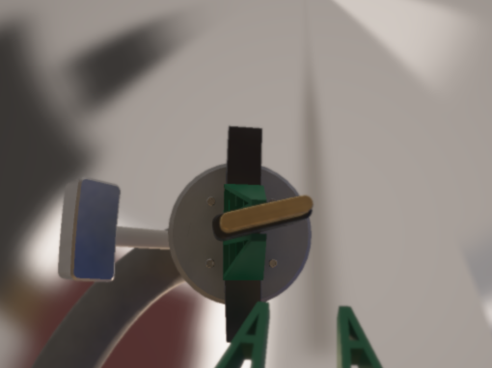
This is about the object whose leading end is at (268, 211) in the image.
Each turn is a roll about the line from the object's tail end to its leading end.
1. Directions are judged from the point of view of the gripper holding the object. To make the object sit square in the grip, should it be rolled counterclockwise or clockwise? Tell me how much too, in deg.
Counterclockwise, 14.5°
